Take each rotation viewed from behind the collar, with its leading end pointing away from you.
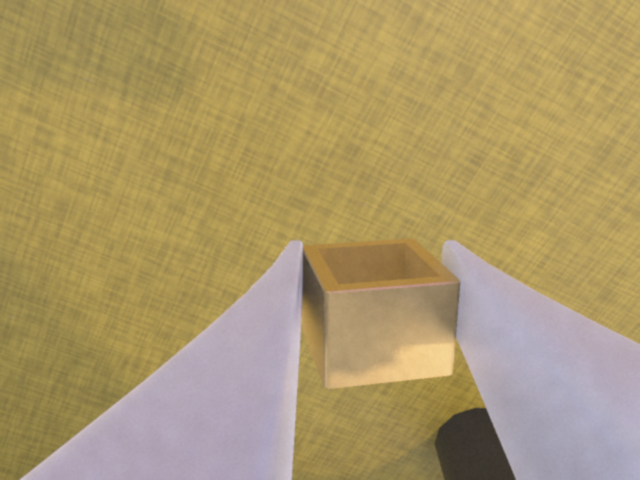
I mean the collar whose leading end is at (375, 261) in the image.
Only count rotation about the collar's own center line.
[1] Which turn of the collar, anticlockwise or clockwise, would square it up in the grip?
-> anticlockwise
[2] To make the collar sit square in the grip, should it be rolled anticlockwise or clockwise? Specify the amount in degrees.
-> 11° anticlockwise
